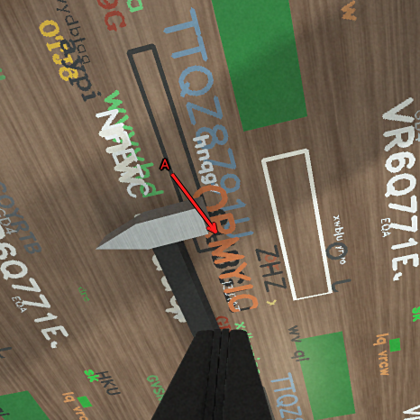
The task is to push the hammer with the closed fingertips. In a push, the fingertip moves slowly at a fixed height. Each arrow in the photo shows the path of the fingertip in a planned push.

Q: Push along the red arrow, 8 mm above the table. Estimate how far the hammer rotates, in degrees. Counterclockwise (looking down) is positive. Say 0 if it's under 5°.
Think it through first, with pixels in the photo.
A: The push goes from [172, 174] to [215, 231].
In the photo, it goes mostly down.
The center of mass is at [167, 238].
The push's line passes right of the center of mass.
Pushing down, right of the center of mass, turns it clockwise.
Answer: -37
